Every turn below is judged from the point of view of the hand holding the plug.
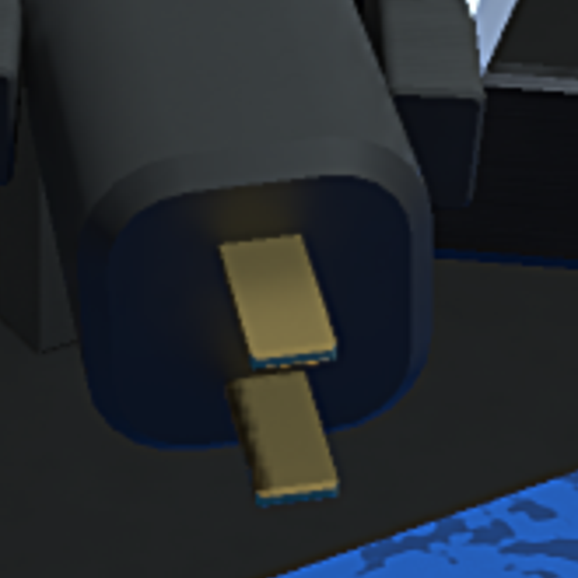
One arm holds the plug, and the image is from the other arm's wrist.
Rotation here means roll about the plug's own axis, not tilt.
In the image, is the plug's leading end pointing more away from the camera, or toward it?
toward
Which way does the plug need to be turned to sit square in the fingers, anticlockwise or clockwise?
anticlockwise
